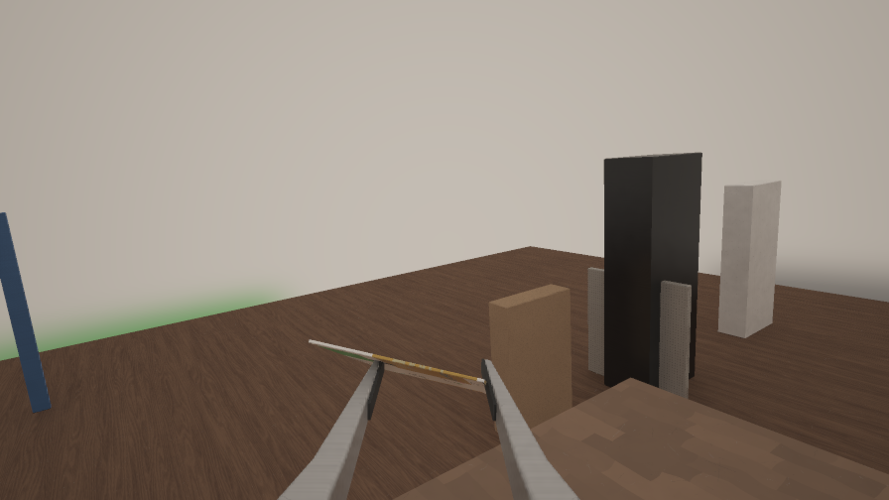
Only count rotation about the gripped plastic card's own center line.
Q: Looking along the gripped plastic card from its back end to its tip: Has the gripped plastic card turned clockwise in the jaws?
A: yes
